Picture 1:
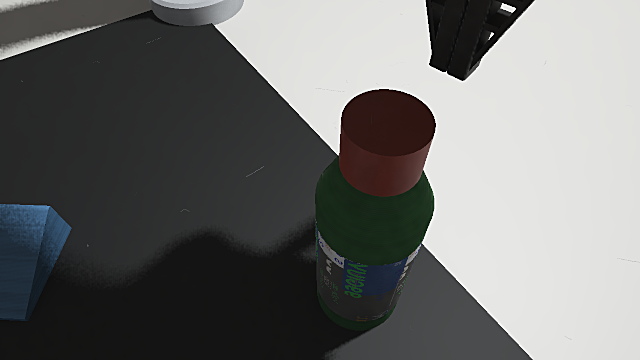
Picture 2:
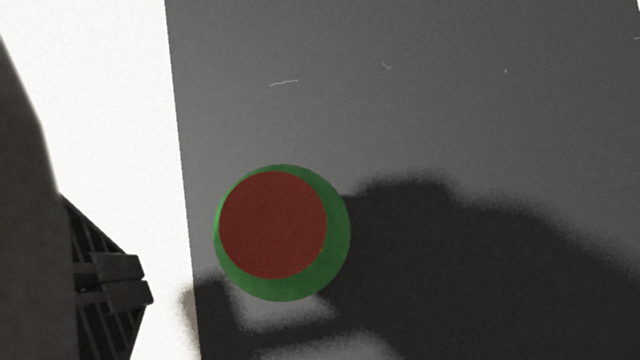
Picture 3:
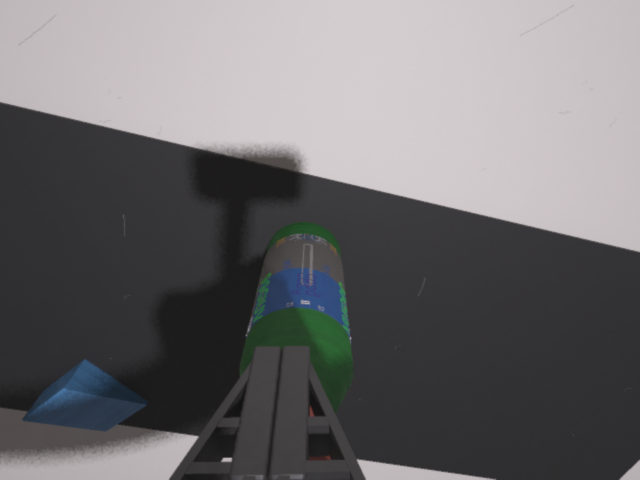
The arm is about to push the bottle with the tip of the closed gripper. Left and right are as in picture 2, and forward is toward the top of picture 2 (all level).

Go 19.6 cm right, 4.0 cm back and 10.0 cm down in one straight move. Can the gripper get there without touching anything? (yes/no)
no
